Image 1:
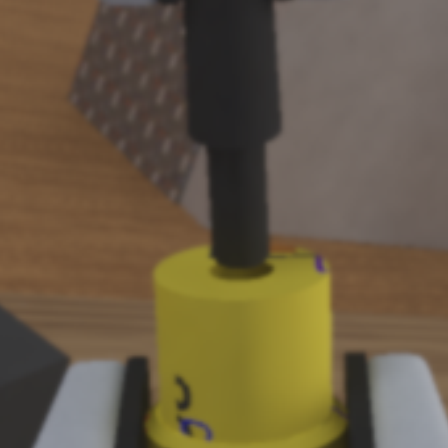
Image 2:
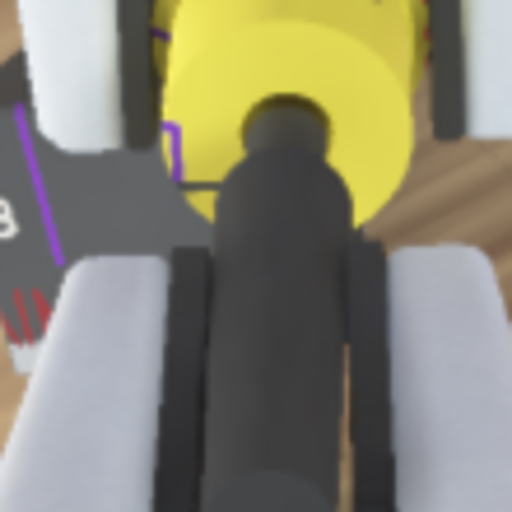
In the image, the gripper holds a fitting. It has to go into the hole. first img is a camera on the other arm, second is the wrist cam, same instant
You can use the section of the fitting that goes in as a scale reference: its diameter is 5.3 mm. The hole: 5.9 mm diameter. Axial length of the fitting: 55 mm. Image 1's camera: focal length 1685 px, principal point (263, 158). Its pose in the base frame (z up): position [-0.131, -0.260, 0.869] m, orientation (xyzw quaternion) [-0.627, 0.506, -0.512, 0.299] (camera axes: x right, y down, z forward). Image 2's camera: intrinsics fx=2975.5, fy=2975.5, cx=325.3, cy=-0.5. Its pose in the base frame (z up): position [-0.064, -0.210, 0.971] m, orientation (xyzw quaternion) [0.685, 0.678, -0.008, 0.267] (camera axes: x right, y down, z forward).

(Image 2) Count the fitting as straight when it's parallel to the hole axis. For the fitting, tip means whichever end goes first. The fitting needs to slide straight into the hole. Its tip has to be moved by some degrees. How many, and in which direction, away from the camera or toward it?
9 degrees, toward the camera.
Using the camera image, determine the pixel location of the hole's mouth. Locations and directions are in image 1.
(241, 269)
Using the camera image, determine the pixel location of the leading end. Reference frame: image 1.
(241, 256)
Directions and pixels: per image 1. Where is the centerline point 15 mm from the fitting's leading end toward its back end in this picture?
(233, 102)
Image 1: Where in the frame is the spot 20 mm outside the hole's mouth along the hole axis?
(234, 53)
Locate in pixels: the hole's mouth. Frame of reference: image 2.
(287, 134)
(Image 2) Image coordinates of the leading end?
(286, 146)
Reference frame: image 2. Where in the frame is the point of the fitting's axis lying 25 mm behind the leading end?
(280, 291)
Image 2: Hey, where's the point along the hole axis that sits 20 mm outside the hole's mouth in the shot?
(280, 294)
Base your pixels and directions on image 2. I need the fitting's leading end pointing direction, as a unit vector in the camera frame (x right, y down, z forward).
[0.00, -0.27, 0.96]
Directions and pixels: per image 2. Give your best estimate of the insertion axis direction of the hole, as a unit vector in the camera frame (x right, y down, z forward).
[0.01, -0.42, 0.91]
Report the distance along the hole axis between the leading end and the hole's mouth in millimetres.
1.3 mm
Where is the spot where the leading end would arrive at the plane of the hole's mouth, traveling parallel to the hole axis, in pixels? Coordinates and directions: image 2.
(287, 136)
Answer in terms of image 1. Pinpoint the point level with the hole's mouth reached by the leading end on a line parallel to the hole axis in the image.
(241, 269)
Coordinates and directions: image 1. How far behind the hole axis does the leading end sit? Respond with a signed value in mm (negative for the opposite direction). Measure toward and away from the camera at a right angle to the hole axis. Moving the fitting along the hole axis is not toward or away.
+0.2
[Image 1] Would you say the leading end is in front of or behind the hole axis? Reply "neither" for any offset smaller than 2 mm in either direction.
neither
